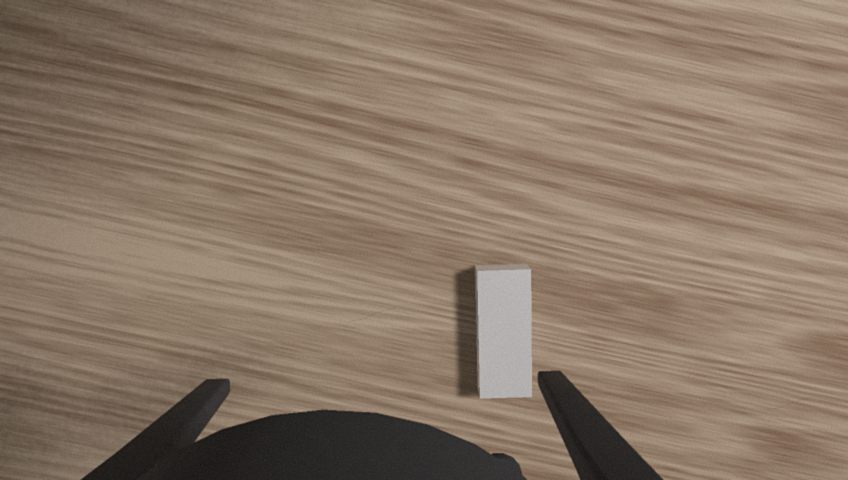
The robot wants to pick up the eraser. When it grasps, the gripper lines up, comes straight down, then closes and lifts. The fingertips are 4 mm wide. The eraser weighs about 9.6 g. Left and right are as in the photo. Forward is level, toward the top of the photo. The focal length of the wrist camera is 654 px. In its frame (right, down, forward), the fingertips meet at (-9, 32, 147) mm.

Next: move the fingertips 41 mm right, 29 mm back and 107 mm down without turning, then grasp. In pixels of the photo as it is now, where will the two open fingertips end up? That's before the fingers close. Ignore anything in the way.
(416, 354) and (592, 349)

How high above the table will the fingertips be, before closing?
11 mm

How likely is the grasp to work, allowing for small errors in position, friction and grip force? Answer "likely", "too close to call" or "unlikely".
too close to call

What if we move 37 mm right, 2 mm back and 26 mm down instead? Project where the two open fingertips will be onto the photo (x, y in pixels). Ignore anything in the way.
(400, 354) and (660, 348)

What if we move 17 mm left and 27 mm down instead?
(195, 347) and (456, 341)

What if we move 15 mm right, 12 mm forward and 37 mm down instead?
(319, 294) and (568, 288)
